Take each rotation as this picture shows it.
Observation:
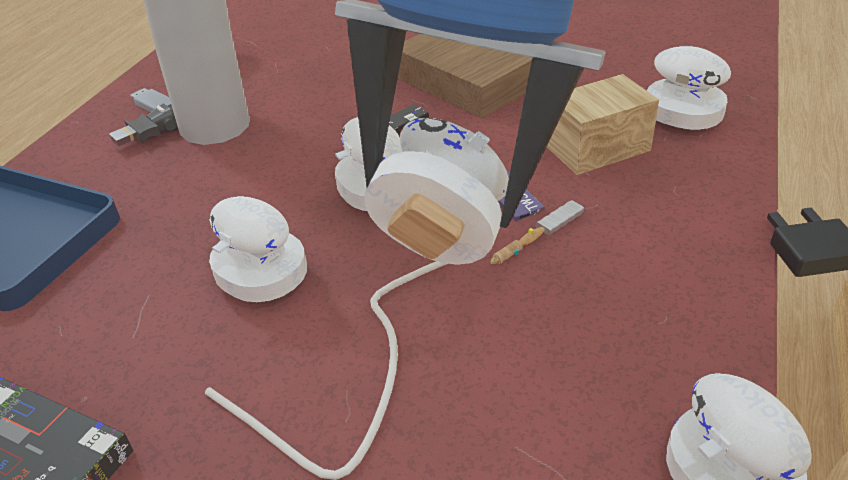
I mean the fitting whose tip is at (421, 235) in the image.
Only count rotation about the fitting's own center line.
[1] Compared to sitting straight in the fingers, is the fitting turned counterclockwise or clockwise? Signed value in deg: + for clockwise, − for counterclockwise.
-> 31
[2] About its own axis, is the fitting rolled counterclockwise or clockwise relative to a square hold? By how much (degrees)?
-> 31° clockwise
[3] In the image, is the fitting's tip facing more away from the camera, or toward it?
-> Toward
